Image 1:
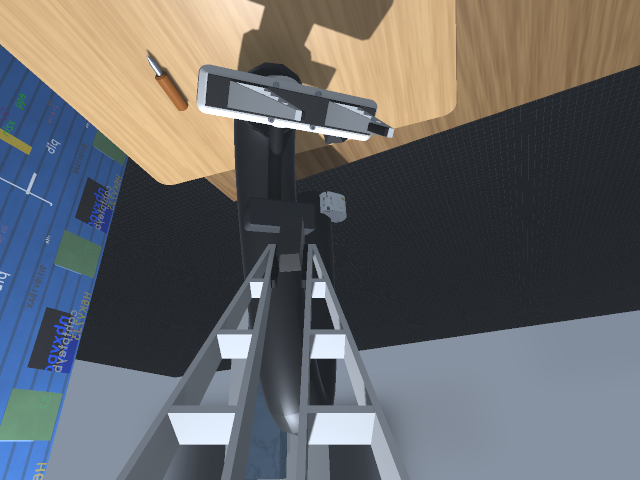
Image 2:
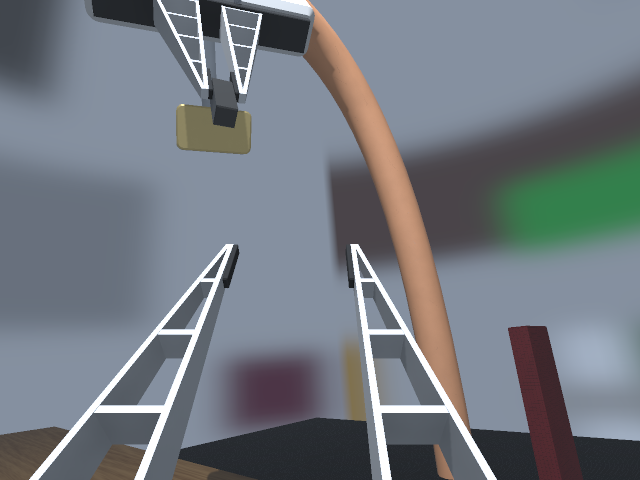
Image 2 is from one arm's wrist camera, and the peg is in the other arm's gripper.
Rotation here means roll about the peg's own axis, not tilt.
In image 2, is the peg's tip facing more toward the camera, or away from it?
Toward
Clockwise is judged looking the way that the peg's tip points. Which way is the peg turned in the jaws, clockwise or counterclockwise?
Counterclockwise
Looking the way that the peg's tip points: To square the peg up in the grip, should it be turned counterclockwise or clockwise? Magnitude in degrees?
Clockwise, 5°
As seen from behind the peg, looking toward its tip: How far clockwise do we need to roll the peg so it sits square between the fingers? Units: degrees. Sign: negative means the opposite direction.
5
